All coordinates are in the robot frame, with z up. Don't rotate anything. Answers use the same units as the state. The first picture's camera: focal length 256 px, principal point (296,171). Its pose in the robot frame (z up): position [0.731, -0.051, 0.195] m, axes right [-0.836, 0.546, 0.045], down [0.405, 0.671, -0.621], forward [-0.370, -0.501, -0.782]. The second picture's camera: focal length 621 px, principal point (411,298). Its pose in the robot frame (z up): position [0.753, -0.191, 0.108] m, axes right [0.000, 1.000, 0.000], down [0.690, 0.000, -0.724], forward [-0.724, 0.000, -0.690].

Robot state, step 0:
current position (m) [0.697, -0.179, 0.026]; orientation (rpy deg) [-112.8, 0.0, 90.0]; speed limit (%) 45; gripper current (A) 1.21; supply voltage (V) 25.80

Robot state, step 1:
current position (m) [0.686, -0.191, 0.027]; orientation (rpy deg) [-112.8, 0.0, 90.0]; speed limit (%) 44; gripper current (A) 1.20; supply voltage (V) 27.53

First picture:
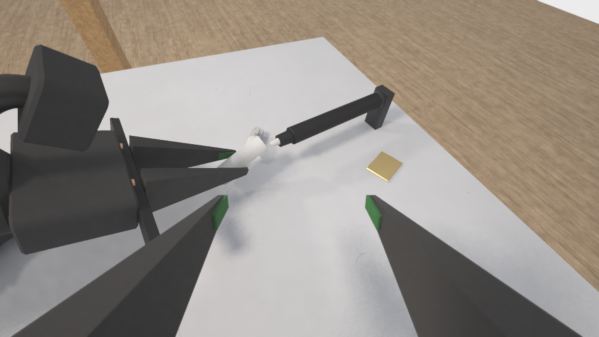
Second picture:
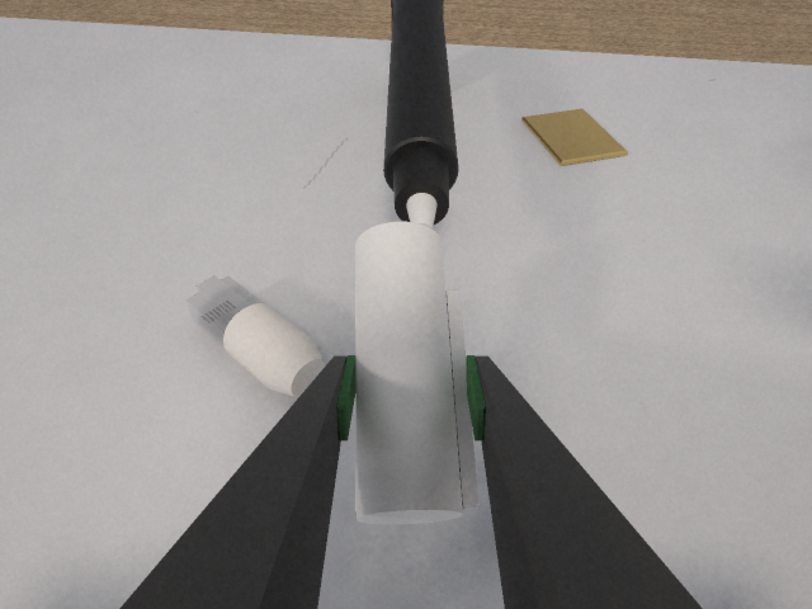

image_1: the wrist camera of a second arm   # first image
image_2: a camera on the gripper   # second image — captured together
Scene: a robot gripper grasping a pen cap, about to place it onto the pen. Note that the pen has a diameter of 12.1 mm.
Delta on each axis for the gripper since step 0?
[-0.011, -0.012, 0.001]

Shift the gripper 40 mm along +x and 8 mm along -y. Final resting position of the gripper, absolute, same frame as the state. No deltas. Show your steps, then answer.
Now at [0.686, -0.191, 0.027]
Move by [0.040, -0.008, 0.000]
x: 0.686 + 0.040 = 0.726
y: -0.191 - 0.008 = -0.199
z: 0.027 + 0.000 = 0.027
So: [0.726, -0.199, 0.027]
